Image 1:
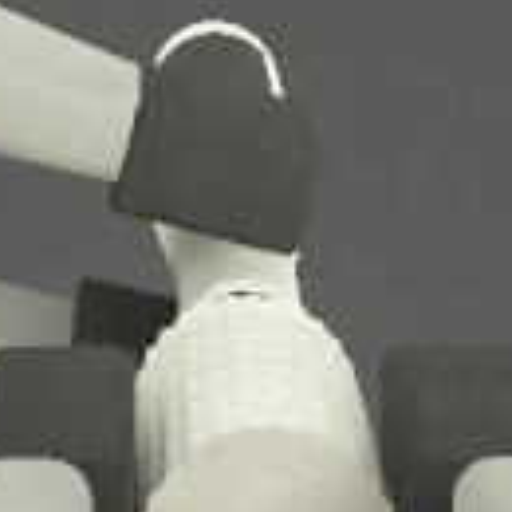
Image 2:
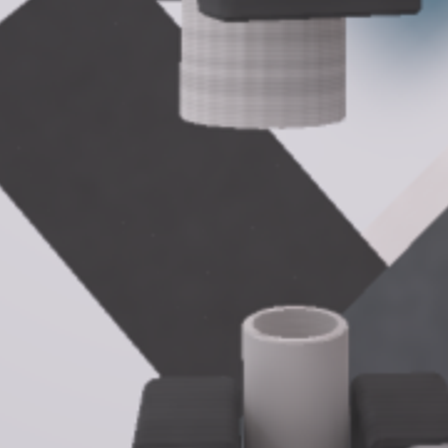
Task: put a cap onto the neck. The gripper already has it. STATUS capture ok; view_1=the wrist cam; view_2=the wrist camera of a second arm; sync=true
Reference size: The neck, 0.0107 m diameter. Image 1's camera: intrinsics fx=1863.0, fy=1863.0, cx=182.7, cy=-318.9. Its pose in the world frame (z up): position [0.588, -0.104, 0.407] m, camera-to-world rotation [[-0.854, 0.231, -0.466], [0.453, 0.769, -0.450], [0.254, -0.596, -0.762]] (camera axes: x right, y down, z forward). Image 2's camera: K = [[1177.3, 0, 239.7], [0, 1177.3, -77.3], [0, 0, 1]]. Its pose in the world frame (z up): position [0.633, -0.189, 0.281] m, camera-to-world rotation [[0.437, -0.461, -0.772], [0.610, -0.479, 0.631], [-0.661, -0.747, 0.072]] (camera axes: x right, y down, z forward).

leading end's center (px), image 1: [245, 405]
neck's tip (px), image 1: [243, 342]
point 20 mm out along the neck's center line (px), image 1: [255, 442]
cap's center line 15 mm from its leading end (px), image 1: [260, 504]
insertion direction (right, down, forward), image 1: [-0.01, -0.01, 1.00]
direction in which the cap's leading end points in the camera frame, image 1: [-0.03, -0.04, 1.00]
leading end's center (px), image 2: [263, 116]
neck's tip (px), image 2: [295, 323]
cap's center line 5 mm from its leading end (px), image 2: [263, 66]
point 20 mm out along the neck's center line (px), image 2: [292, 127]
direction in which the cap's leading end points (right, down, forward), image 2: [-0.01, 1.00, -0.02]
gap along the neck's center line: 21.5 mm
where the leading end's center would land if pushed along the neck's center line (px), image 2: [266, 329]
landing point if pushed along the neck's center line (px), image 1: [234, 303]
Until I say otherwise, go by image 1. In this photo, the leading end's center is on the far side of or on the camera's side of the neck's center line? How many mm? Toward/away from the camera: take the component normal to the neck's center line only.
camera's side, 3.4 mm
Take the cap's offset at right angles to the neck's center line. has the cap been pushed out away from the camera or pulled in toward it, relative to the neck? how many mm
pulled in toward the camera, 3.4 mm
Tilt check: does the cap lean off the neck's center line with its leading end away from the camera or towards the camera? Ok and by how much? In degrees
towards, 2°
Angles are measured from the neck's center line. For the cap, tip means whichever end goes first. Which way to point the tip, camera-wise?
Away from the camera.
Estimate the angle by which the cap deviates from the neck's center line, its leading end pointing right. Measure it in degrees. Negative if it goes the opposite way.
-1
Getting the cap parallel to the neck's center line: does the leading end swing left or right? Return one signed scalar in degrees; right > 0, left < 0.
1
